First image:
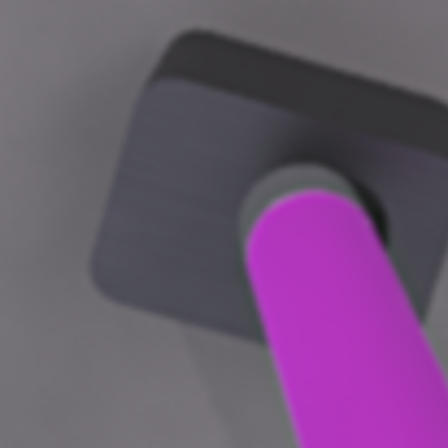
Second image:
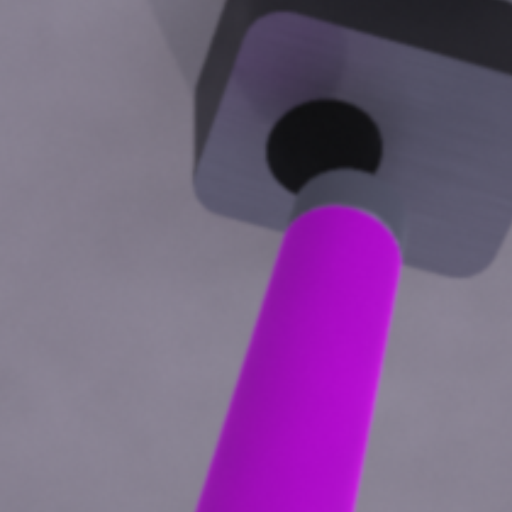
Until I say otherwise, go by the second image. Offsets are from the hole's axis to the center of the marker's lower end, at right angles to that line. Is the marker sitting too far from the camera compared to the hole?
Yes
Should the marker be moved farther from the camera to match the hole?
No
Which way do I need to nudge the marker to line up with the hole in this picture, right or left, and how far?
Left, 3 mm
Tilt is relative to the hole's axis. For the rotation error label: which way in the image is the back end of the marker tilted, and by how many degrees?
Left, 11°
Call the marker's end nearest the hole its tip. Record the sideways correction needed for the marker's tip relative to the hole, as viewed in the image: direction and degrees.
Left, 11°
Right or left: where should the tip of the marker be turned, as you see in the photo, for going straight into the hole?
left
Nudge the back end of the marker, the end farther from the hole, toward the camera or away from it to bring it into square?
Away from it
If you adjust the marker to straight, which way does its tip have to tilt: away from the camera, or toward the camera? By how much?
Toward the camera, 3 degrees
